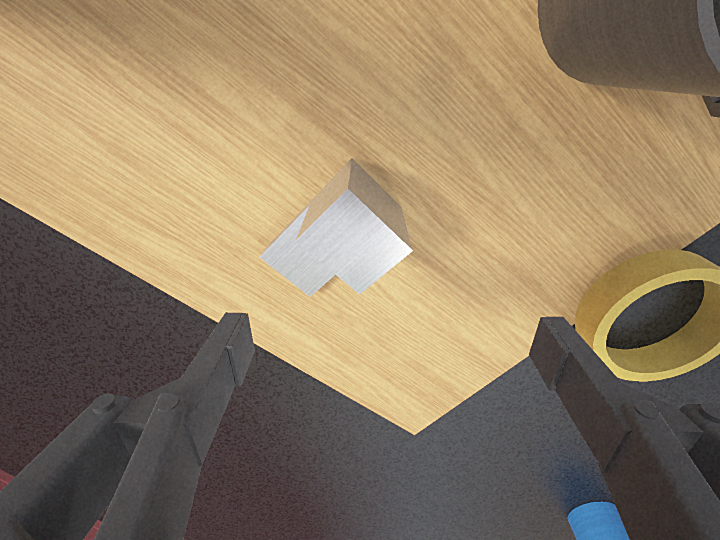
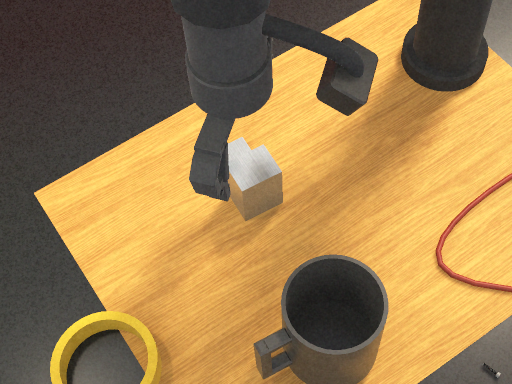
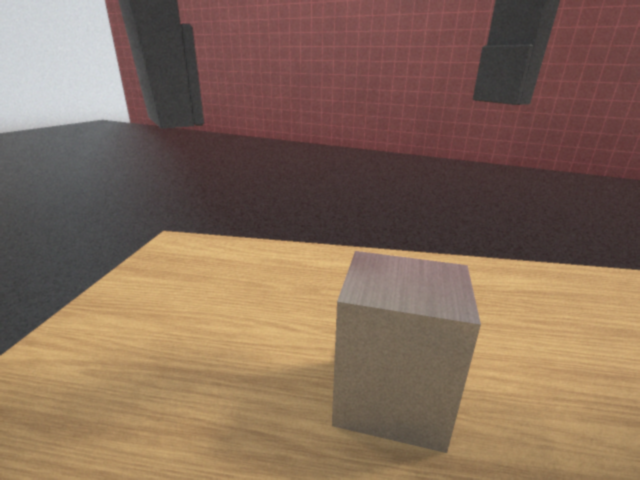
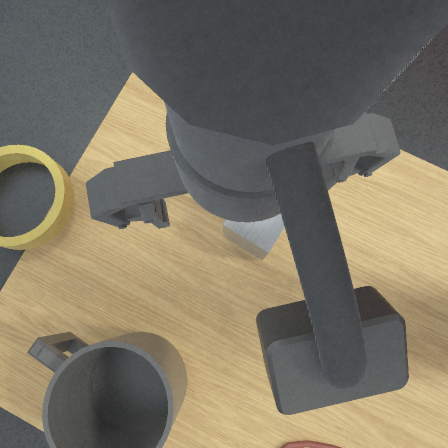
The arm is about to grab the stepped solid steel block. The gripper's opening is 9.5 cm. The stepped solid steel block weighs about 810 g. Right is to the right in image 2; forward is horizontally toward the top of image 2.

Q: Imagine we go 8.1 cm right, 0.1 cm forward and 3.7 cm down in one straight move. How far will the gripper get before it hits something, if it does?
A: All the way
